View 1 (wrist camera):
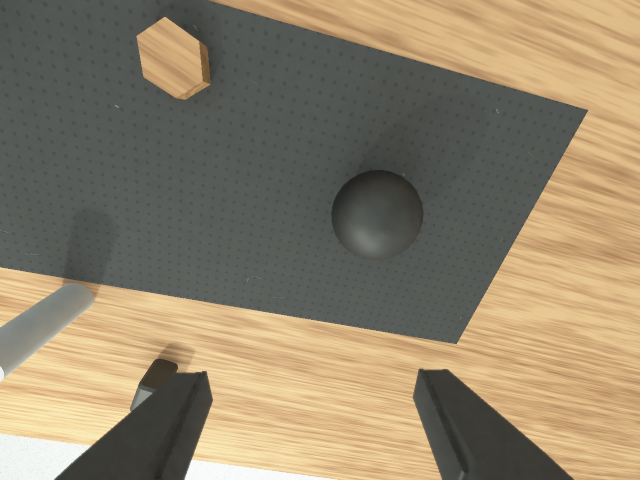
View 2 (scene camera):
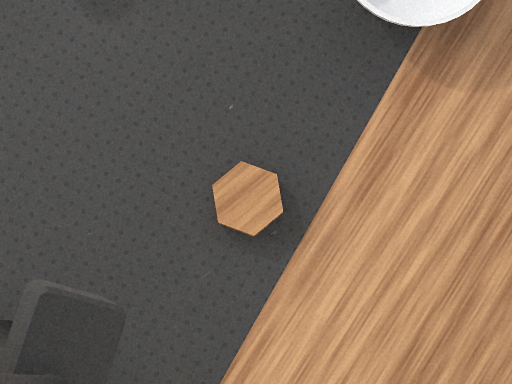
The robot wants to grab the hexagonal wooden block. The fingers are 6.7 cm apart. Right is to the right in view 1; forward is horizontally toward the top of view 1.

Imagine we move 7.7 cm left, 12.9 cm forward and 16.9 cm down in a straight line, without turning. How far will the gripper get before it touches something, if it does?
About 19.9 cm
